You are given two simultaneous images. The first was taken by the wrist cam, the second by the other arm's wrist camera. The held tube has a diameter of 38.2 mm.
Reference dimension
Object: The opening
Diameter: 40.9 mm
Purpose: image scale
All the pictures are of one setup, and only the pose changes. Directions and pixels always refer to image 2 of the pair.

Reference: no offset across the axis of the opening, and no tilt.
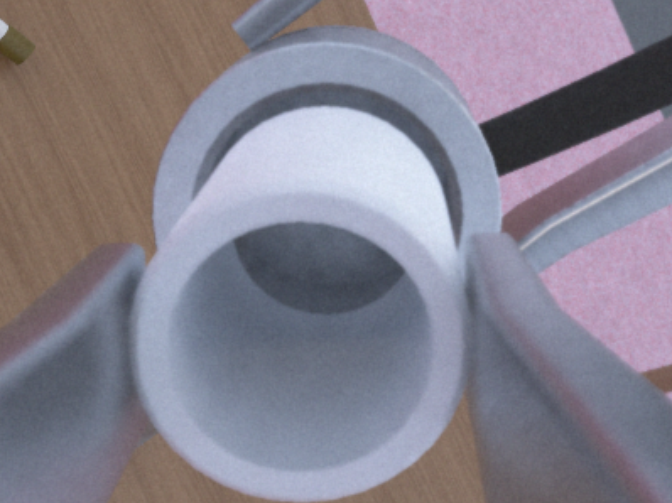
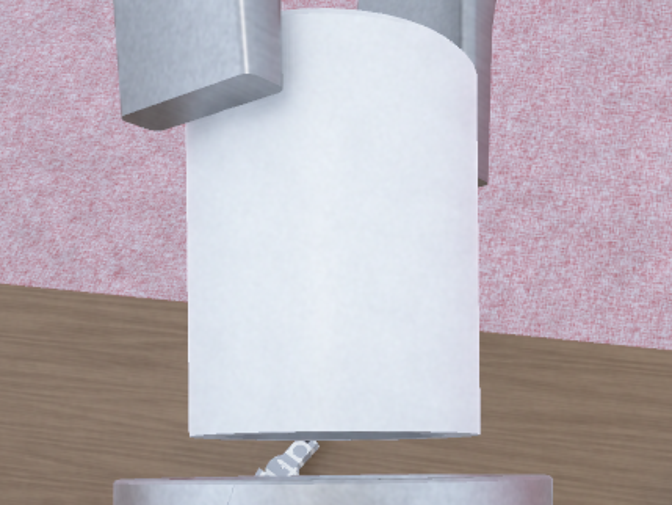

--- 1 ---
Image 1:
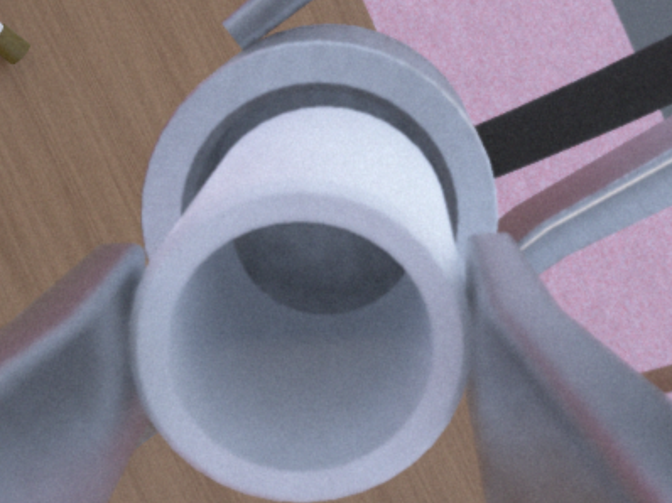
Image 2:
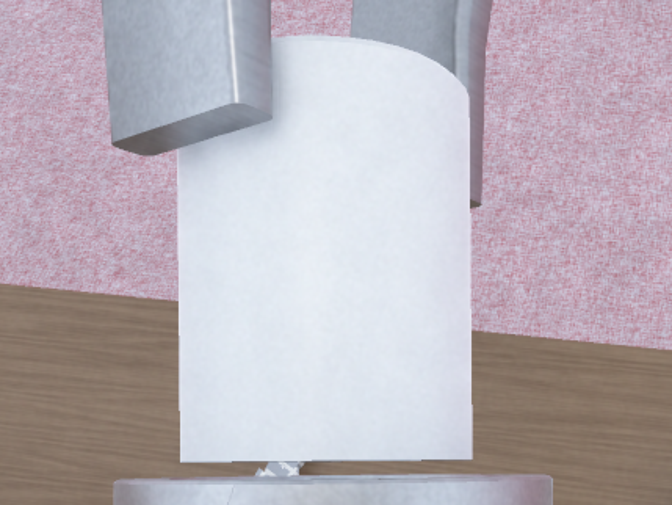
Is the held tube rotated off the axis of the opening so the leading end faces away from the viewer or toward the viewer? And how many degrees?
0°
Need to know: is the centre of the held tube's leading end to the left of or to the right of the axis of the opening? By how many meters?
Left, 0.0011 m
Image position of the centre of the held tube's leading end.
(328, 461)
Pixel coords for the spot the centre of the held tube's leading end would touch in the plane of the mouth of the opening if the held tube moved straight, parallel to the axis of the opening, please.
(328, 477)
